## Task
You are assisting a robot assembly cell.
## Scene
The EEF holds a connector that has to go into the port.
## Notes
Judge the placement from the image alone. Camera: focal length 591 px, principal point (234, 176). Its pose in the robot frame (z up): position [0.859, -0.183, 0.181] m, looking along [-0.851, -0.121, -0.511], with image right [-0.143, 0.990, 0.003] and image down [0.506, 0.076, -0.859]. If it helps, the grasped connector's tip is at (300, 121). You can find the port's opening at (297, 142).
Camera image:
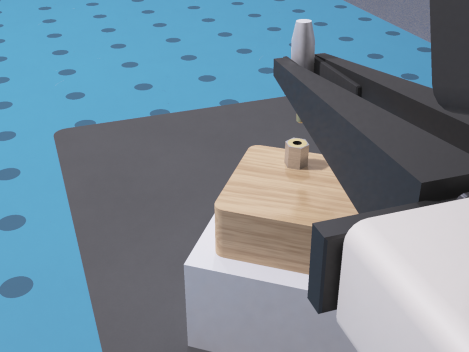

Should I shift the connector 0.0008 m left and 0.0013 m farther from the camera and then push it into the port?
Yes. It's already straight, so go ahead.
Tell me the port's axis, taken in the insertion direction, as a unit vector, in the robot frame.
[0.00, 0.00, -1.00]
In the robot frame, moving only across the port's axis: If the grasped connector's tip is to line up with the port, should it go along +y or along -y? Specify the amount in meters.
0.0008 m -y
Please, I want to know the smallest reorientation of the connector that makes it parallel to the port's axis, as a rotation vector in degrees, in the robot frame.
[-2, 2, 0]
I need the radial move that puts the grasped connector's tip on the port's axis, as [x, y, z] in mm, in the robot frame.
[-1.3, -0.8, 0.0]
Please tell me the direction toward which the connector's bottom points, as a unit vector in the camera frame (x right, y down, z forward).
[0.03, 0.88, 0.48]
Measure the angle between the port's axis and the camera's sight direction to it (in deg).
63
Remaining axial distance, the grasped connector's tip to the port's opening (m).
0.0099 m
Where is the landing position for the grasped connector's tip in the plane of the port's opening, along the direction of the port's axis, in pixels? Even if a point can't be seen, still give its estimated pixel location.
(299, 144)
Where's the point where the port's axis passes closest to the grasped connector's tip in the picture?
(298, 120)
